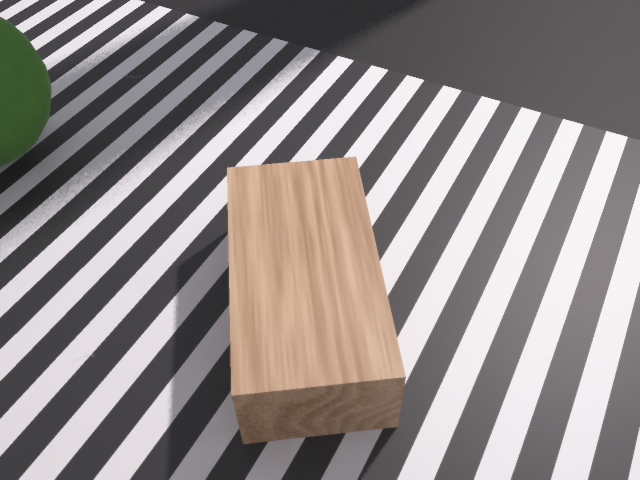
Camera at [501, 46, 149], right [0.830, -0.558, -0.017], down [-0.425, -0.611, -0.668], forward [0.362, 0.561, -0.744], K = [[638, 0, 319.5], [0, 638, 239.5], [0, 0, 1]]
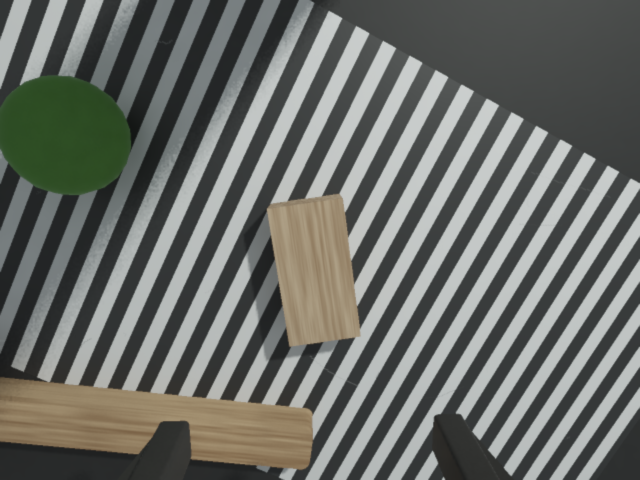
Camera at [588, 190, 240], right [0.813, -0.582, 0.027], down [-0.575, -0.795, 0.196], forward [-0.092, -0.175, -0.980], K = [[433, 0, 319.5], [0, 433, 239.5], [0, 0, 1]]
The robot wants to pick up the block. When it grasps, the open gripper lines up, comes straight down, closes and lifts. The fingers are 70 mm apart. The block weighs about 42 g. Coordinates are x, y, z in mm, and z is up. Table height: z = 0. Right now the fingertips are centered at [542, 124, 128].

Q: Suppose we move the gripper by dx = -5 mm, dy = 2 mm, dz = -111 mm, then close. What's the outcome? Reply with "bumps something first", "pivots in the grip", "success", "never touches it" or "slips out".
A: success
